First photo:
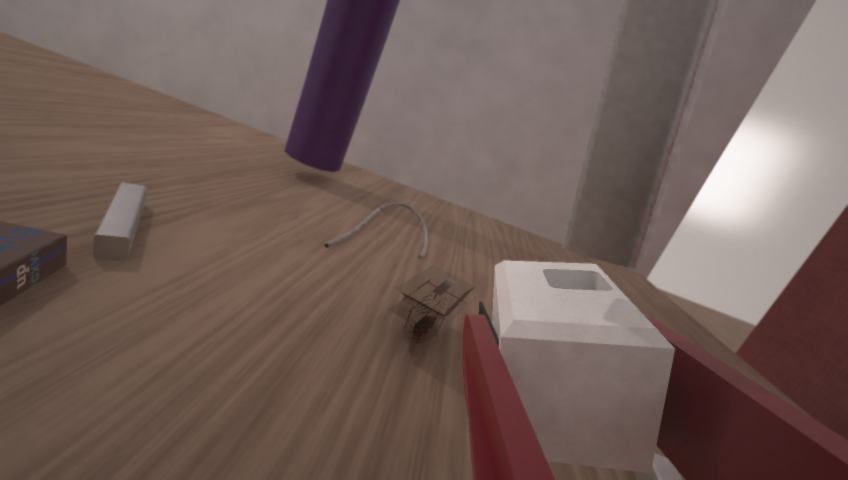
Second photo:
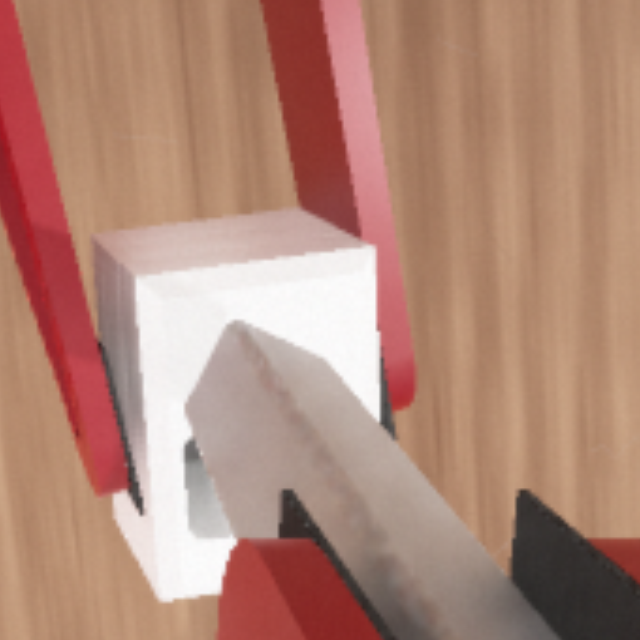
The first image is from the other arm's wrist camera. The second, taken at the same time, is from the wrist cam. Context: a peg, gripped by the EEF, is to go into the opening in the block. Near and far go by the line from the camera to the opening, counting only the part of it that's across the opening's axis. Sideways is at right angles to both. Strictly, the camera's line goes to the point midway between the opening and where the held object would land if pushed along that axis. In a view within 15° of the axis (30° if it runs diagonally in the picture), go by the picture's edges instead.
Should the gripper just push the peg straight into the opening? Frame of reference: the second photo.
No. Swing the peg's tail end 8 degrees right, pivoting on its leading end. Turn it 30 degrees counterclockwise, as seen from its tail end. Move the peg 2.4 mm right and 15.2 mm down in the image. Then slide it straight in.
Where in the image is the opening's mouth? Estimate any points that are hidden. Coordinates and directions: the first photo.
(575, 278)
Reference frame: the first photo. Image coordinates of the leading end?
(604, 252)
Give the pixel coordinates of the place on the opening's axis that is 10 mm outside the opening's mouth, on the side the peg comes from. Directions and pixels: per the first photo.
(579, 238)
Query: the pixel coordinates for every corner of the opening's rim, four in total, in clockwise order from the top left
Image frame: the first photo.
(541, 268), (597, 270), (615, 291), (550, 288)
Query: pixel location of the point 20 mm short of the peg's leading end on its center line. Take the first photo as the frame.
(634, 145)
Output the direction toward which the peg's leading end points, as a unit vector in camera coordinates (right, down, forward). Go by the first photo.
[-0.12, 0.94, 0.31]
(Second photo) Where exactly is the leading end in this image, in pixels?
(256, 389)
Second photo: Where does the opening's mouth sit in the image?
(241, 482)
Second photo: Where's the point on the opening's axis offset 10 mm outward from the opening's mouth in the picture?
(267, 513)
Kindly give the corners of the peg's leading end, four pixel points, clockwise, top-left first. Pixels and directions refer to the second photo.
(230, 314), (335, 362), (281, 463), (178, 416)
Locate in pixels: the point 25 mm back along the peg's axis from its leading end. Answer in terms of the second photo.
(304, 468)
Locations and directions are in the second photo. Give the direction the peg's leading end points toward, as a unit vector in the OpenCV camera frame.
[0.02, -0.23, 0.97]
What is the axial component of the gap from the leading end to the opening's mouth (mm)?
11.2
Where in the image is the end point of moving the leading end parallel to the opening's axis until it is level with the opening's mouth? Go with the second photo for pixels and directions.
(227, 361)
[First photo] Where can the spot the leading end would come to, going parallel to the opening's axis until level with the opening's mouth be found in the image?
(597, 305)
